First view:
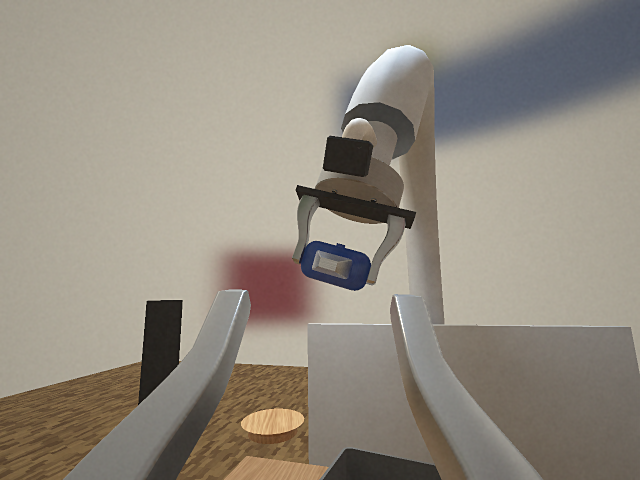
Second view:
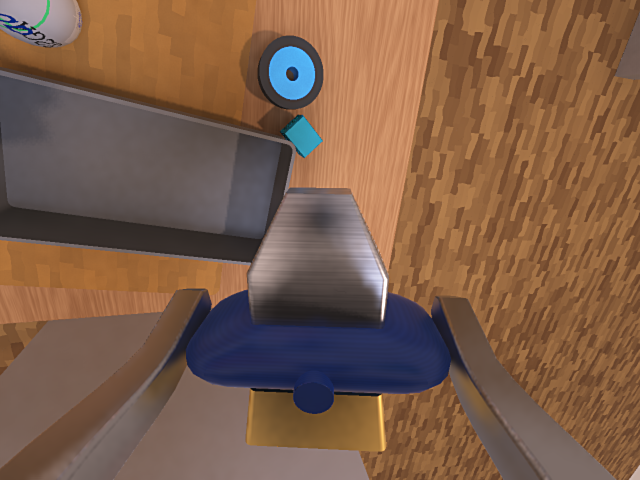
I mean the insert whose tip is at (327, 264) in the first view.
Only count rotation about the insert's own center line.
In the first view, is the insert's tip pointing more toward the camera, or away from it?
Toward

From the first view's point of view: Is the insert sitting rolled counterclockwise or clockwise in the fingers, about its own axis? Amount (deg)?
0°
